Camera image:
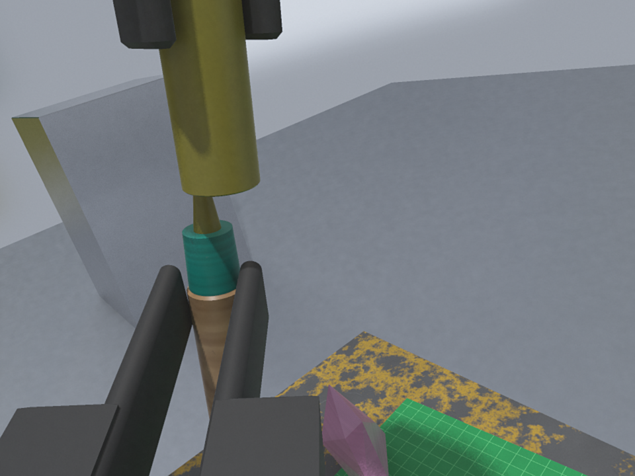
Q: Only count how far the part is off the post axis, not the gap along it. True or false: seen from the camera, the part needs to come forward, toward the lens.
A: False
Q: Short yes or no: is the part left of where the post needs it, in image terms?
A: No
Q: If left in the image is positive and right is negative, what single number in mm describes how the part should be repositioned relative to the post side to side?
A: +3.7 mm
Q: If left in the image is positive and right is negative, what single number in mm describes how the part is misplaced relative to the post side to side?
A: -3.7 mm
